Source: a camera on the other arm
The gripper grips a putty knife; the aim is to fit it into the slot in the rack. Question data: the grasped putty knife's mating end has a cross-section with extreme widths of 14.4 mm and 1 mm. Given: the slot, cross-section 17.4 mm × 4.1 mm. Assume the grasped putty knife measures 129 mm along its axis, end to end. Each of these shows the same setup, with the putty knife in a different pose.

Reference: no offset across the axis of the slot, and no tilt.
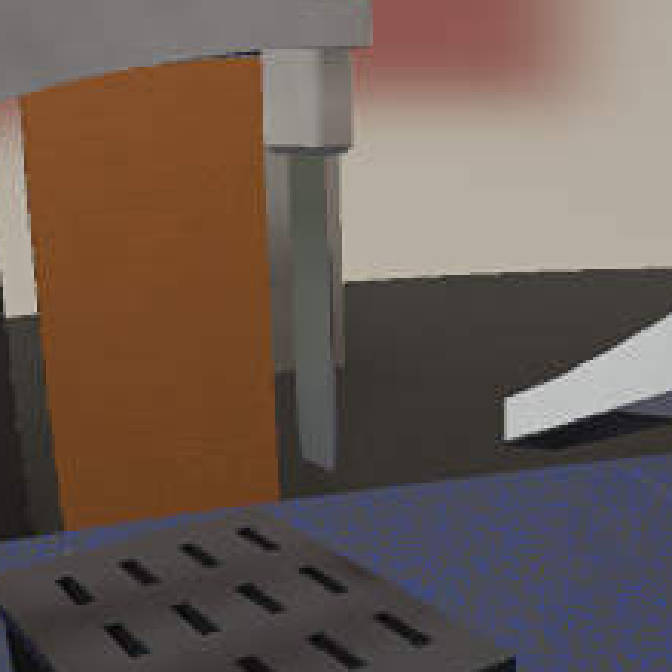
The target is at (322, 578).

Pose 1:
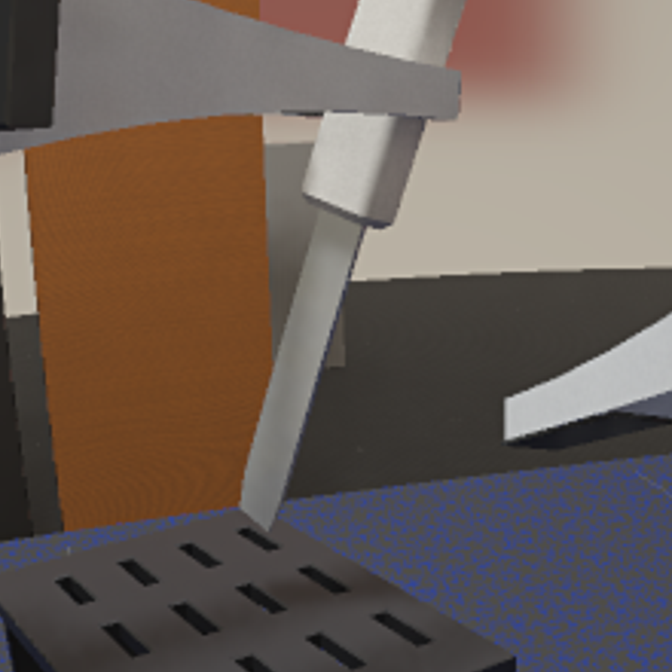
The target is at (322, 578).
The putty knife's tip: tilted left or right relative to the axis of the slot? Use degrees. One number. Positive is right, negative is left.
-17.9
